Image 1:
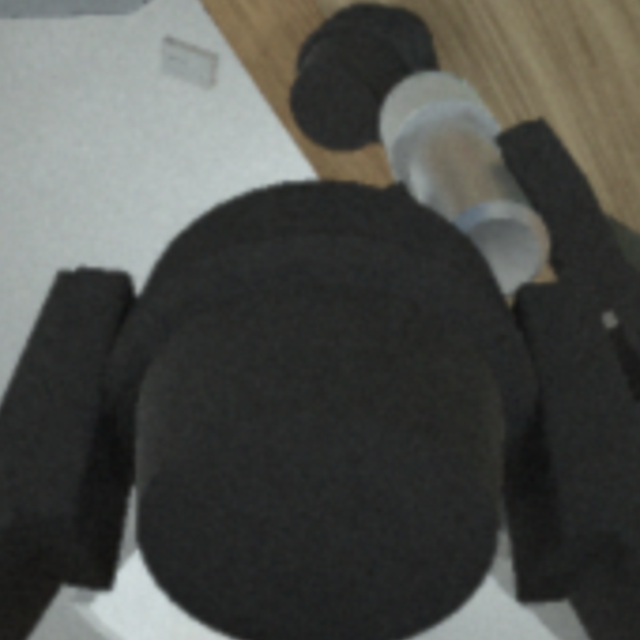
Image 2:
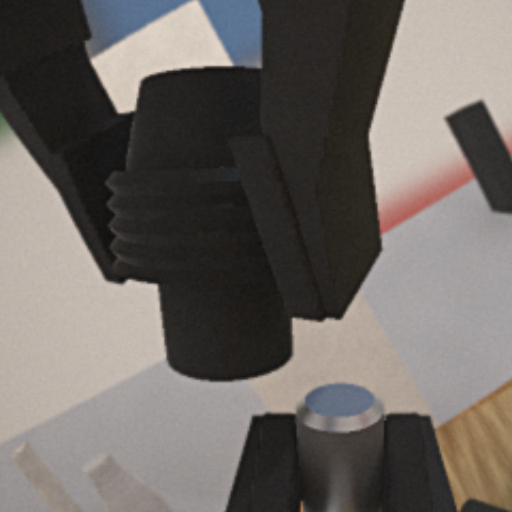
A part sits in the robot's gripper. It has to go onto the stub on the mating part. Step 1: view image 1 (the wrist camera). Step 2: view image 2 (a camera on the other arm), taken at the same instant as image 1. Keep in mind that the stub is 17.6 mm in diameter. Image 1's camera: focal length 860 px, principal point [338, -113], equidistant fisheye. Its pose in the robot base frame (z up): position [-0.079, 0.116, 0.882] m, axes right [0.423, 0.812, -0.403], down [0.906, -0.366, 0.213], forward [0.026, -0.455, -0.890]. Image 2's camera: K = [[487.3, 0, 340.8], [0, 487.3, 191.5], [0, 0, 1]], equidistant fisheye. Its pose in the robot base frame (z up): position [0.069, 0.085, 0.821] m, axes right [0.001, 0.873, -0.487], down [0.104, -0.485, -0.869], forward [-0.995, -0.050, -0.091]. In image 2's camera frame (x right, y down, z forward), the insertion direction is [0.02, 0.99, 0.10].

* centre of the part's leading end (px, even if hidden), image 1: [324, 277]
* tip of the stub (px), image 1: [496, 257]
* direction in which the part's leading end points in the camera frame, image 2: [0.03, 1.00, 0.07]
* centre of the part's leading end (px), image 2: [230, 354]
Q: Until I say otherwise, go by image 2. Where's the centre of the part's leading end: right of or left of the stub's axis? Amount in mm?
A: left, 21.8 mm
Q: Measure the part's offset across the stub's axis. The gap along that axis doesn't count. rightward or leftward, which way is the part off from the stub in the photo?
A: leftward
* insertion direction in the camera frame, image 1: [-0.03, -0.02, 1.00]
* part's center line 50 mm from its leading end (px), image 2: [215, 119]
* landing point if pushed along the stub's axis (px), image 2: [232, 373]
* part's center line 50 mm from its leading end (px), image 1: [318, 495]
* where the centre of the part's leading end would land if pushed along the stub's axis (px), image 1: [324, 264]
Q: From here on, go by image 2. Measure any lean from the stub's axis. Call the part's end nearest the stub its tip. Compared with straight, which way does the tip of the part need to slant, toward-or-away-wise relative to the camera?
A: Away from the camera
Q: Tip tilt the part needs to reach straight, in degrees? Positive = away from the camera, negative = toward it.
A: +2°
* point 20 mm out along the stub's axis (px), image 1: [525, 320]
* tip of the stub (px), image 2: [339, 399]
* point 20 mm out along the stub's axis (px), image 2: [337, 304]
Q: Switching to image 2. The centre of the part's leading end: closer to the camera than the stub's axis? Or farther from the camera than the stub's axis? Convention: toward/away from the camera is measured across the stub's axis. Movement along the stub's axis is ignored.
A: farther
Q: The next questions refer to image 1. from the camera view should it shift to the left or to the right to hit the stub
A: to the right
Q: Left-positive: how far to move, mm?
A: -25.3 mm
